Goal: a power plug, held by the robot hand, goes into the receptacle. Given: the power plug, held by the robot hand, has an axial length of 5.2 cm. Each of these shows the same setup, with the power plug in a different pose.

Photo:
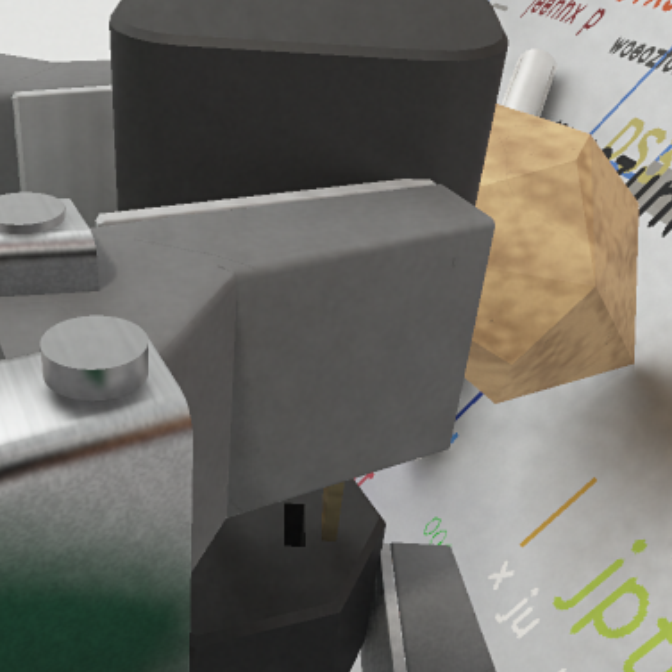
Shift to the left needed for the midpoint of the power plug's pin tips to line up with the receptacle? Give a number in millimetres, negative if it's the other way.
4
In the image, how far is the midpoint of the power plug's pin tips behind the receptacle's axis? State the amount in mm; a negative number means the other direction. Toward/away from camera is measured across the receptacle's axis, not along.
-1
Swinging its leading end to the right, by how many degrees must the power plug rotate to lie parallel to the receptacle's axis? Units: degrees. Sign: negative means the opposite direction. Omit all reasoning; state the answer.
0
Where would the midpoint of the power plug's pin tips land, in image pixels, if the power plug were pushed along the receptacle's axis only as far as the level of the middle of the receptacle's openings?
(268, 530)
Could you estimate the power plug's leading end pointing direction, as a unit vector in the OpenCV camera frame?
[-0.03, 0.79, 0.62]

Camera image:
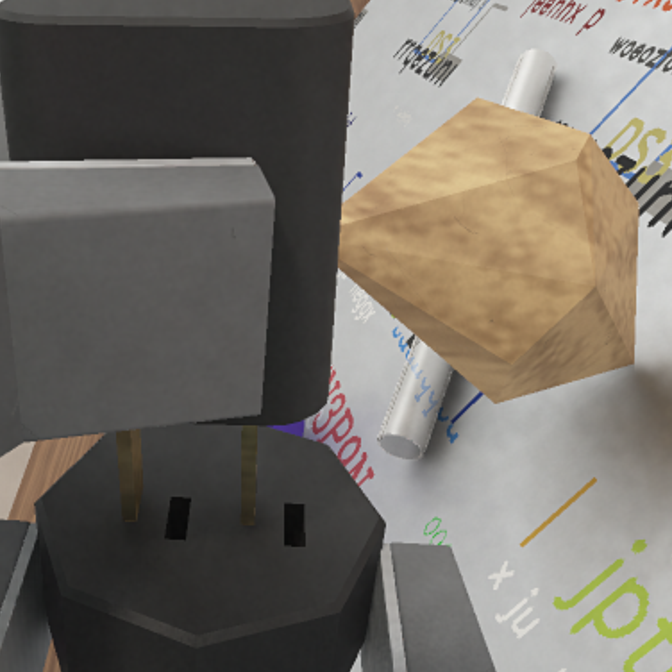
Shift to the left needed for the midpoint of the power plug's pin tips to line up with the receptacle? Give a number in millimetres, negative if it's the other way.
-5
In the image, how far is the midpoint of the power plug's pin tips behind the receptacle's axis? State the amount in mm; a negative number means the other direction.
1
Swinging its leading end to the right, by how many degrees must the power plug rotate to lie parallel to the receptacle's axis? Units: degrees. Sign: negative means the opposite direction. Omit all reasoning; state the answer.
-2
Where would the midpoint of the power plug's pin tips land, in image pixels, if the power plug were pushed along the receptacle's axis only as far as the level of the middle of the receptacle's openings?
(190, 510)
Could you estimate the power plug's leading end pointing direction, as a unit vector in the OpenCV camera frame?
[0.00, 0.84, 0.54]

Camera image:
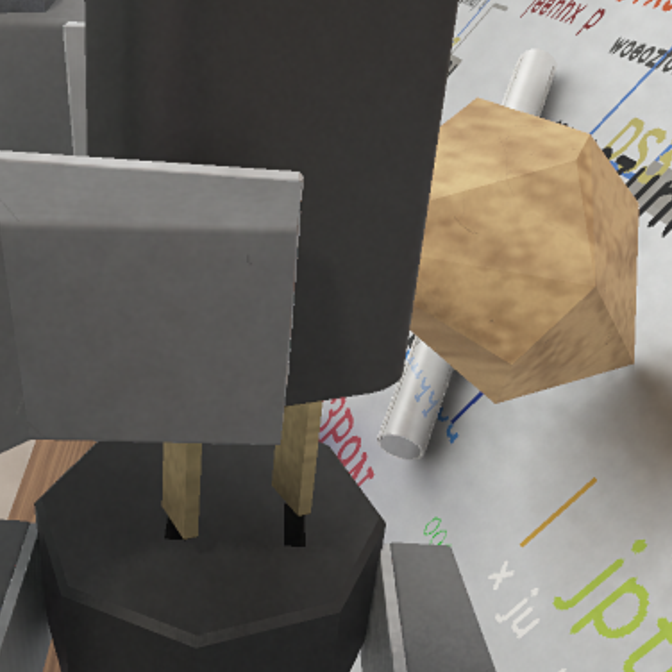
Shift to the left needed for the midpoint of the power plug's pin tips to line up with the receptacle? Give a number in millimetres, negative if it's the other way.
0
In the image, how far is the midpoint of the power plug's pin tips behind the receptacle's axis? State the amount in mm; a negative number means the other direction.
-3
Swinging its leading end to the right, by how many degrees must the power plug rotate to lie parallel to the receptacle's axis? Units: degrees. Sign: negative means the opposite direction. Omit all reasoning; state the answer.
1
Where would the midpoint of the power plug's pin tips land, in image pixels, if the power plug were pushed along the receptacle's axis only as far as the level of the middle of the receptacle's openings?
(235, 538)
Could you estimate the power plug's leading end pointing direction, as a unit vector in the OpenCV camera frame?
[-0.05, 0.89, 0.46]

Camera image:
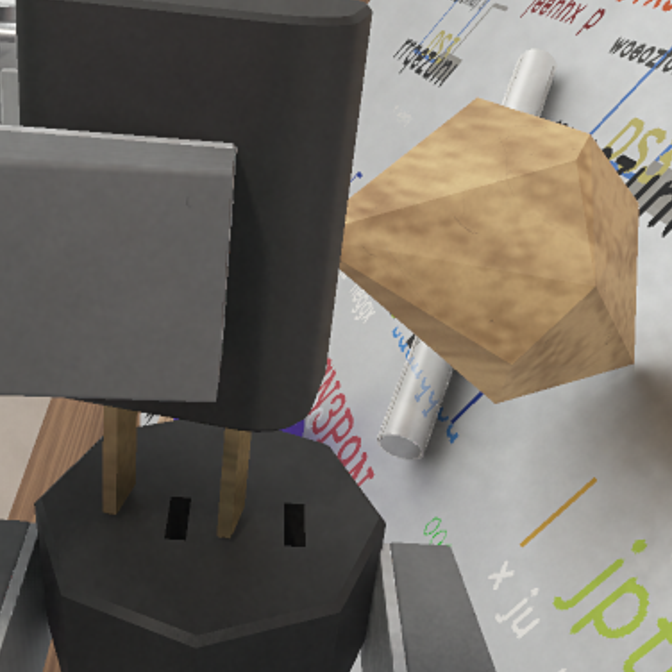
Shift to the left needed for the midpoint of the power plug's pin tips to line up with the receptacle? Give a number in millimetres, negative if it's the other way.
-7
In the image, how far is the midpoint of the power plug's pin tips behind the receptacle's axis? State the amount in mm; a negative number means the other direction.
1
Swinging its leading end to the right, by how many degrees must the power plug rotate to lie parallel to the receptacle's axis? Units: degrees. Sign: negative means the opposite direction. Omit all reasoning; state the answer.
2
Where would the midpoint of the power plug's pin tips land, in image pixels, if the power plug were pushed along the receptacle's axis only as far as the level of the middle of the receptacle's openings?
(174, 515)
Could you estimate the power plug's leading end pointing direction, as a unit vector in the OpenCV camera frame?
[-0.07, 0.87, 0.48]

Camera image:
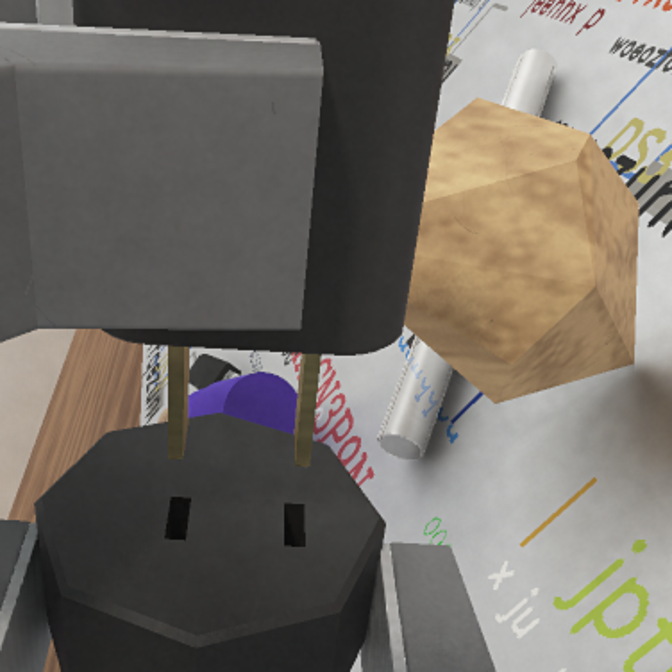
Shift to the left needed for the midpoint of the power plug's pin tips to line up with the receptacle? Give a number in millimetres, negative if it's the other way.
0
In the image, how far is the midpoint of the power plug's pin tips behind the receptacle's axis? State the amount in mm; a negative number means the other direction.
0
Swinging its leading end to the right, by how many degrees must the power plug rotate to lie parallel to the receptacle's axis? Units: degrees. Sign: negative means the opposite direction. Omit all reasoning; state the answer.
0
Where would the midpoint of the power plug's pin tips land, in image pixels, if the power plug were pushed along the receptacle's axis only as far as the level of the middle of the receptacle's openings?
(236, 521)
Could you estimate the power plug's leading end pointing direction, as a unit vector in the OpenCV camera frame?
[-0.04, 0.82, 0.57]

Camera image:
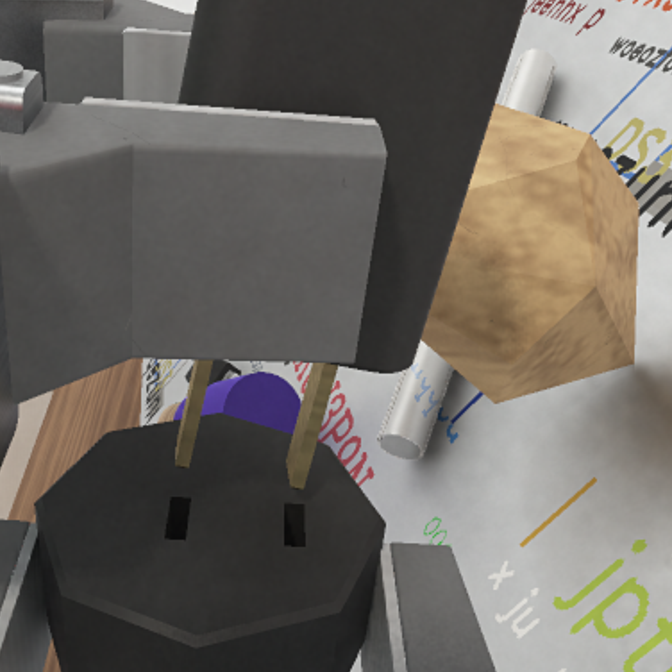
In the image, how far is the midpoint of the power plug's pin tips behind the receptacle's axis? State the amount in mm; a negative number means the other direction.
5
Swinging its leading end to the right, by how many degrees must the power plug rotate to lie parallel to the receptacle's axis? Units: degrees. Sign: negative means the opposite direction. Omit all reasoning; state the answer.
10
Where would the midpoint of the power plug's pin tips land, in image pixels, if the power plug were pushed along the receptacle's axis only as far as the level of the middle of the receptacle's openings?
(237, 493)
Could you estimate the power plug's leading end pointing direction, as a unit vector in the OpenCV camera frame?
[-0.22, 0.90, 0.39]
